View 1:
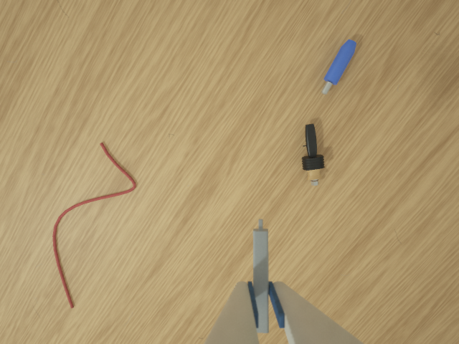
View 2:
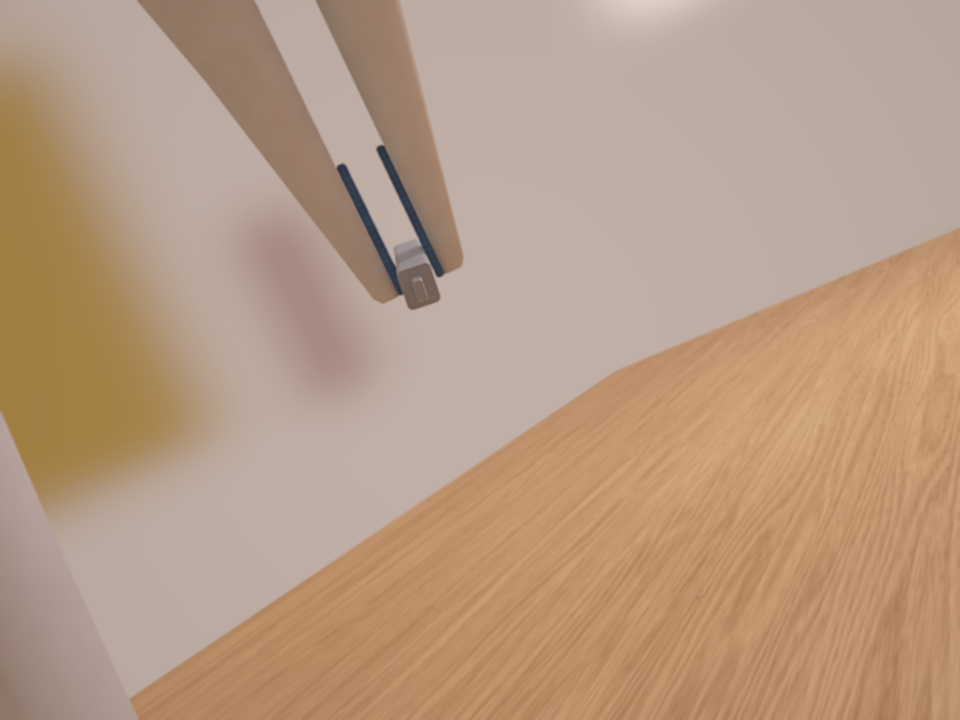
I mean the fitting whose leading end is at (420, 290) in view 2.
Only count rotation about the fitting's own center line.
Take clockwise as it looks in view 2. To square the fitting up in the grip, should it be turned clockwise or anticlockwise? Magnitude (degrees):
Anticlockwise, 7°
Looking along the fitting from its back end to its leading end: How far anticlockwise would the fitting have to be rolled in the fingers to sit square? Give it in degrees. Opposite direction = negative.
-7
